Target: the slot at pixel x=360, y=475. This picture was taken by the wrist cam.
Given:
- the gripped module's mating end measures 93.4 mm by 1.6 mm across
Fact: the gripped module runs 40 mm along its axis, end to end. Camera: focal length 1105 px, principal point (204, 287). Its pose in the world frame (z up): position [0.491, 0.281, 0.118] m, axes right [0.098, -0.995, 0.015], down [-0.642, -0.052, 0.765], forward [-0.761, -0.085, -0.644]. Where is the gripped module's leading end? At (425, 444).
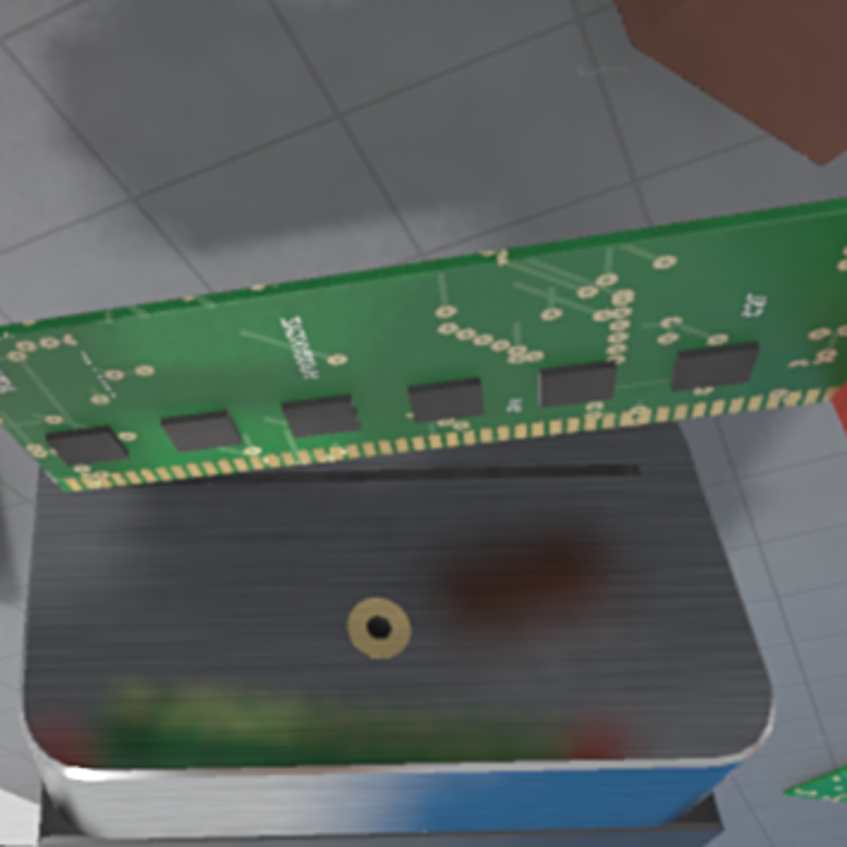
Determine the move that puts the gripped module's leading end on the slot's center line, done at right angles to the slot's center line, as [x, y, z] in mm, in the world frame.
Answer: [-0.1, 1.2, -23.2]

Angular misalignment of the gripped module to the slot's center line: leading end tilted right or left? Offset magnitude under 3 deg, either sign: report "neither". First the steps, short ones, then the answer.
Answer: Leading end at (425, 444)
30 mm back along its center line: (400, 323)
If it were straight, that would be at (464, 286)
The difference has a component of 55.8 px left
At about 10.1 px/mm, that's 55.8 / 10.1 = 5.5 mm
Its back end leans asin(5.5 / 30) = 11° that way, so its leading end points right
So: right

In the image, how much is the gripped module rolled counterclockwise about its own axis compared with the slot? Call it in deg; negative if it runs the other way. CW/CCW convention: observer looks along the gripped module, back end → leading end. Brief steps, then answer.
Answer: Across its leading end, its midline runs from (82, 484) to (815, 397)
Matched to the slot, that would run from (82, 489) to (813, 392)
So it's rolled about 1° clockwise
So: -1

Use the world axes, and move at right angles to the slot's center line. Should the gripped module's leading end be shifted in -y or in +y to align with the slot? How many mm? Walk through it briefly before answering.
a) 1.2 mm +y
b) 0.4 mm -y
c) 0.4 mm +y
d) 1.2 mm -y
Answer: Move right ≈ -7.9 mm, along [0.11, -0.95, 0.29]
Move away from the camera ≈ 21.8 mm, along [0.03, -0.29, -0.96]
y: -7.9 × -0.95 + 21.8 × -0.29 = 1.2 mm
So: a

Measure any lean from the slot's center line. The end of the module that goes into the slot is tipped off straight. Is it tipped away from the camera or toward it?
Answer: away

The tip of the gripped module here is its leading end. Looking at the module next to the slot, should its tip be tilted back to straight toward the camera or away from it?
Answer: Its tip should be tilted back toward the camera.

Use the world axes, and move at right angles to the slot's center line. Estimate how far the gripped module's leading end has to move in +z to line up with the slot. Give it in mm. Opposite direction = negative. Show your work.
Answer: Move right ≈ -7.9 mm, along [0.11, -0.95, 0.29]
Move away from the camera ≈ 21.8 mm, along [0.03, -0.29, -0.96]
z: -7.9 × 0.29 + 21.8 × -0.96 = -23.2 mm
So: -23.2

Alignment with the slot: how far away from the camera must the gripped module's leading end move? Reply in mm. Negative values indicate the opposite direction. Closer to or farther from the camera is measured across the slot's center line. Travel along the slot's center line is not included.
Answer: 21.8

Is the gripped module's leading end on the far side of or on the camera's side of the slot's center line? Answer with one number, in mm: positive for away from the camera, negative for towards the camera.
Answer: -21.8

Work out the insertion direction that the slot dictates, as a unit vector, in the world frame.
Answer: [-0.99, -0.12, 0.00]

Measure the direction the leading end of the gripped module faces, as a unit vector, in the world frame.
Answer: [-0.93, -0.34, -0.13]
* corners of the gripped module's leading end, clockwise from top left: (83, 479), (813, 391), (817, 403), (82, 490)
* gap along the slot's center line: 47.1 mm
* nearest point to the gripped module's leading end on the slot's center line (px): (391, 298)
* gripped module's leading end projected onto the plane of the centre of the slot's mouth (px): (384, 606)
